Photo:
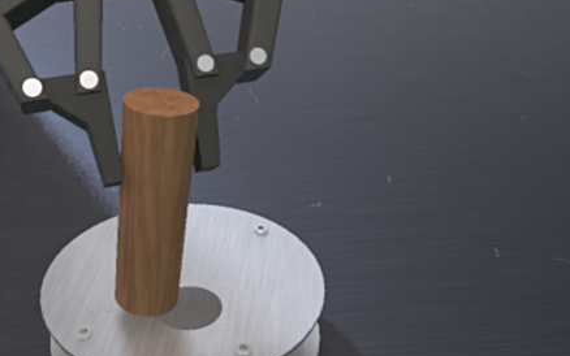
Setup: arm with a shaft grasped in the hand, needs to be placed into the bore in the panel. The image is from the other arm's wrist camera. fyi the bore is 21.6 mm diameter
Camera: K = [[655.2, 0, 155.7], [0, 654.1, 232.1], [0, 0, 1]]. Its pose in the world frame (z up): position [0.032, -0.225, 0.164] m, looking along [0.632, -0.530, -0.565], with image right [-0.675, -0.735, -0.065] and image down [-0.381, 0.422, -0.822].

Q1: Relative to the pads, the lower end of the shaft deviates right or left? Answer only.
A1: Left
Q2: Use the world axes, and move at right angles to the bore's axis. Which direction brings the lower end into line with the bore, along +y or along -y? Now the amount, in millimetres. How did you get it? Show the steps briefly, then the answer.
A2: Move right ≈ 13.4 mm, along [-0.65, -0.76, 0.00]
Move farther from the camera ≈ -2.4 mm, along [0.76, -0.65, 0.00]
y: 13.4 × -0.76 + -2.4 × -0.65 = -8.6 mm
Final answer: -y, 8.6 mm
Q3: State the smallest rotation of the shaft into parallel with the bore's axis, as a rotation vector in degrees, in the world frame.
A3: [-7, 4, 0]
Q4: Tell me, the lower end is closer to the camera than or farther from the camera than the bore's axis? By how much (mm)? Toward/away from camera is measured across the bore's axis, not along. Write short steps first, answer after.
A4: Lower end at [146, 296], bore at [188, 307]
Gap along the axis ≈ 4.0 mm
Pushed straight in, it lands at [147, 305]
Its miss has a component of 4.8 px farther from the camera
Scale that way ≈ 2.03 px/mm
Offset = 4.8 / 2.03 = 2.4 mm
Final answer: Farther, 2.4 mm
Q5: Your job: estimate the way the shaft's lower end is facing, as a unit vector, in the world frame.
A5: [0.06, 0.12, -0.99]
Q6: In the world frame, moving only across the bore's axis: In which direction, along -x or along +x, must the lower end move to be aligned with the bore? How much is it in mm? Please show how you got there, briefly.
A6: Move right ≈ 13.4 mm, along [-0.65, -0.76, 0.00]
Move farther from the camera ≈ -2.4 mm, along [0.76, -0.65, 0.00]
x: 13.4 × -0.65 + -2.4 × 0.76 = -10.5 mm
Final answer: -x, 10.5 mm
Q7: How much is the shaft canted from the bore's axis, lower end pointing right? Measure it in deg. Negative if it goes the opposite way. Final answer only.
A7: -8
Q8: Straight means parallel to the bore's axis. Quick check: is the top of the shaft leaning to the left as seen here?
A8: No.
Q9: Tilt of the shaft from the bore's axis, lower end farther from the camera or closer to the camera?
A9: Closer
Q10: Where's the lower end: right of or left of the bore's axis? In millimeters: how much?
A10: Left, 13.4 mm
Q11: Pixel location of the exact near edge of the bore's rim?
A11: [191, 330]
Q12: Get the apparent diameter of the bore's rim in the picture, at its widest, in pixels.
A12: 67 px
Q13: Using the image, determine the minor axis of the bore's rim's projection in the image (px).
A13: 44 px
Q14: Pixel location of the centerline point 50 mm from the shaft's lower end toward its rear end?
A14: [157, 156]
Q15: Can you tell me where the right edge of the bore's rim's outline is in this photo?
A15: [222, 304]
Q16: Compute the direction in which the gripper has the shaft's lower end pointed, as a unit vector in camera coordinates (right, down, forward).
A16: [-0.07, 0.84, 0.54]
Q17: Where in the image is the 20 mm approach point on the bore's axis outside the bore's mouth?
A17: [186, 257]
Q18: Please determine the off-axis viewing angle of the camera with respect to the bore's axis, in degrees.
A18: 49 degrees
